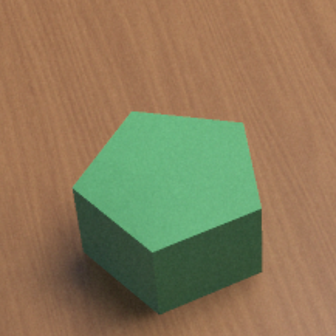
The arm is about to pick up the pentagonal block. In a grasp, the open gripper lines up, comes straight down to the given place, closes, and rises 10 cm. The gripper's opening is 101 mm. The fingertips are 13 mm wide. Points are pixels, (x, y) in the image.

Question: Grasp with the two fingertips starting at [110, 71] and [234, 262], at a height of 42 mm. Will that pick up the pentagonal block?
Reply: No.
